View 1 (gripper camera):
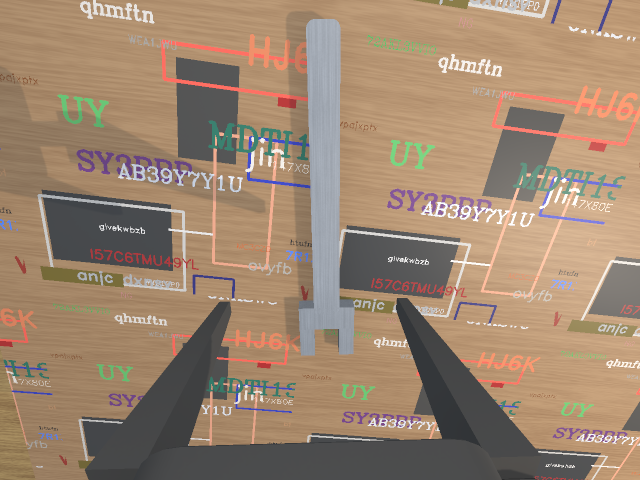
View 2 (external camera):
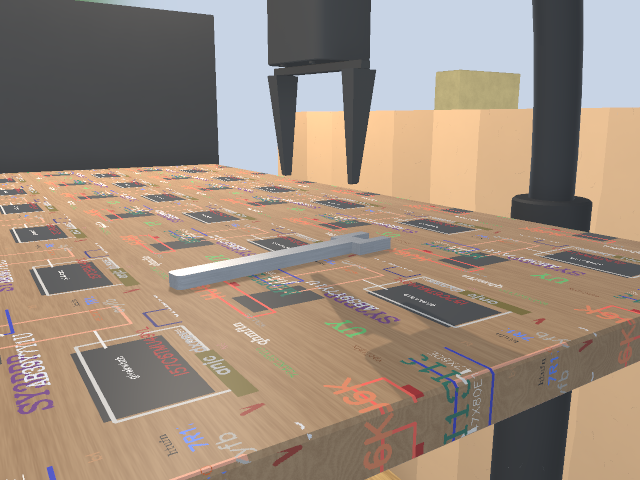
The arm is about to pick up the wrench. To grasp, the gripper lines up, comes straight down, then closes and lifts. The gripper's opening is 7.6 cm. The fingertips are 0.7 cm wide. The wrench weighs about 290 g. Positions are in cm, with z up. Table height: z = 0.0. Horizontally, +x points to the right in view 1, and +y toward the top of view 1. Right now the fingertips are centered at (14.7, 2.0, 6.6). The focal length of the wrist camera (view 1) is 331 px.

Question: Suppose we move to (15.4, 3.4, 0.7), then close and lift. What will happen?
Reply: It's held firmly, and lifts cleanly.
